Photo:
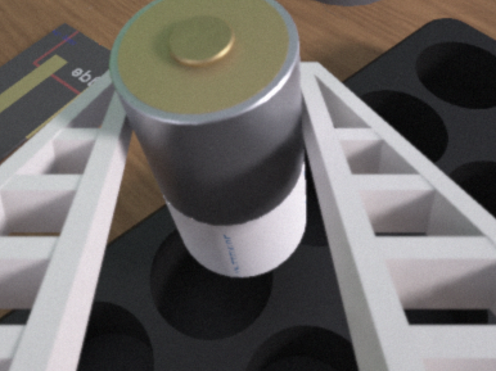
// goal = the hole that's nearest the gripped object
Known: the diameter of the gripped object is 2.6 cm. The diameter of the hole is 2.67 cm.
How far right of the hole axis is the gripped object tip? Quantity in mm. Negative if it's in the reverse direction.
7

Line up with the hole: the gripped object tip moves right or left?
Left

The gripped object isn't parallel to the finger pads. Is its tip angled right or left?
Right
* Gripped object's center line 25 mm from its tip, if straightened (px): (240, 140)
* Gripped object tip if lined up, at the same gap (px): (207, 242)

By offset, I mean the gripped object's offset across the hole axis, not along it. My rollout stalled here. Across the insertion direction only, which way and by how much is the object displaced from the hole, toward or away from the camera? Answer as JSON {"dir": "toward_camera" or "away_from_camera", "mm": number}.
{"dir": "away_from_camera", "mm": 6}

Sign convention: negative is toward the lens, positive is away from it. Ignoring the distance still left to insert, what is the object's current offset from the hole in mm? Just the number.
6
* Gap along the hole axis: 15 mm
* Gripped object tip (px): (241, 213)

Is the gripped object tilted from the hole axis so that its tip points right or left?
Right
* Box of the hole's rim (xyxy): [149, 216, 272, 340]
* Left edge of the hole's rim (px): (149, 277)
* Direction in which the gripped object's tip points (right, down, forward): [0.14, 0.67, 0.72]
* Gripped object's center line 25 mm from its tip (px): (225, 145)

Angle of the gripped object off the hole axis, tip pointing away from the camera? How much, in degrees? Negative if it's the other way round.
2

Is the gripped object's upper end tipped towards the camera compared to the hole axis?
Yes
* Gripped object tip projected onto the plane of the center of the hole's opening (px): (242, 245)
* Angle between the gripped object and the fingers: 70°
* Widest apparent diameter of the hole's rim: 125 px
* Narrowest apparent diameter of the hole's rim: 121 px
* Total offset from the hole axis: 9 mm
